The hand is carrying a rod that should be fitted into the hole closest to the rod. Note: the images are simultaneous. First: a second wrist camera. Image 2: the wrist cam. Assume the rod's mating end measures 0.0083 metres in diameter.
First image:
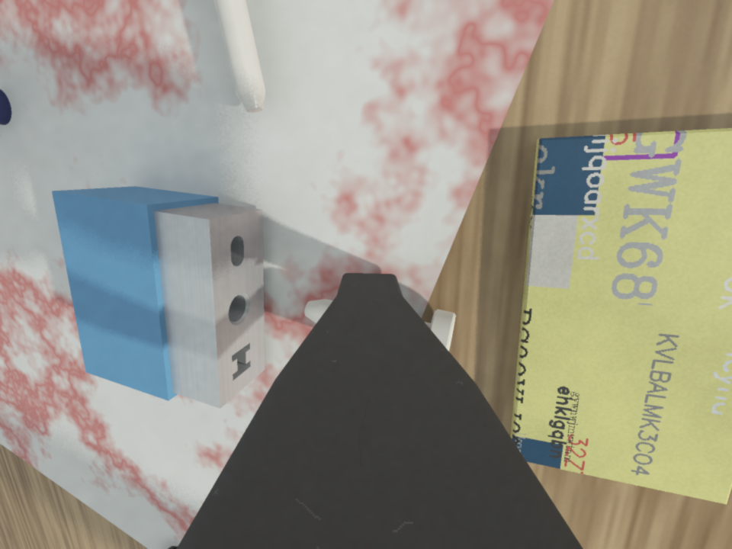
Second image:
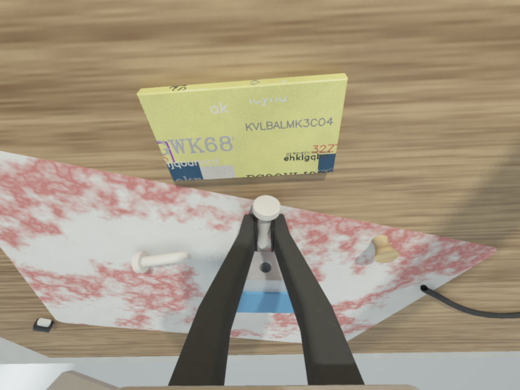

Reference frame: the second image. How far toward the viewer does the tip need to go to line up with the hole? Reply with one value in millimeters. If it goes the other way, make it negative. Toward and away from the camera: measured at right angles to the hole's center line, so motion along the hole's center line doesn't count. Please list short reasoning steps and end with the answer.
The second image: tip at (262, 245), hole at (265, 266)
The first image: tip at (308, 308), hole at (239, 309)
Let g be the gap along the axis, d the offset away from the second image's camera, and s the offset to the right in the second image
s ≈ -3.9 mm
In the second image it looks 14.4 mm out along the axis: 0.49 g + 0.87 d + 0.02 s = 14.4
In the first image it looks 19.9 mm out along the axis: 0.82 g + 0.52 d + 0.24 s = 19.9
Solving: g = 23.1 mm, d = 3.6 mm
Answer: +3.6

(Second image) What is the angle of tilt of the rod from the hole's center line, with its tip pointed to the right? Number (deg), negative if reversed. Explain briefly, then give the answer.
Tip at (262, 245)
30 mm back along its center line: (265, 219)
If it were straight, that would be at (263, 219)
The difference has a component of 1.2 px to the right
At about 1.53 px/mm, that's 1.2 / 1.53 = 0.8 mm
Its tail end leans asin(0.8 / 30) = 2° that way, so its tip points to the left
Answer: -2

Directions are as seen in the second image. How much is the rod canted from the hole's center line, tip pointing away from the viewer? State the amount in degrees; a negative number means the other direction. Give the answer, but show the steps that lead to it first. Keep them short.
Tip at (262, 245)
30 mm back along its center line: (265, 219)
If it were straight, that would be at (263, 219)
The difference has a component of 0.3 px away from the viewer
At about 1.18 px/mm, that's 0.3 / 1.18 = 0.3 mm
Its tail end leans asin(0.3 / 30) = 1° that way, so its tip points toward the viewer
Answer: -1
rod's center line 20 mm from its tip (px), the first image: (367, 323)
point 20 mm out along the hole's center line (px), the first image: (293, 321)
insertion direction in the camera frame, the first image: [-0.94, -0.16, 0.29]
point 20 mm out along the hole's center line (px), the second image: (266, 252)
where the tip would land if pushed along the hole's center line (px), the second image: (261, 262)
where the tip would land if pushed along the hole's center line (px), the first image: (246, 295)

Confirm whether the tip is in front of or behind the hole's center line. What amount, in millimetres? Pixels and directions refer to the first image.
1.7 mm behind

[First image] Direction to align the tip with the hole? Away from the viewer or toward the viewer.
toward
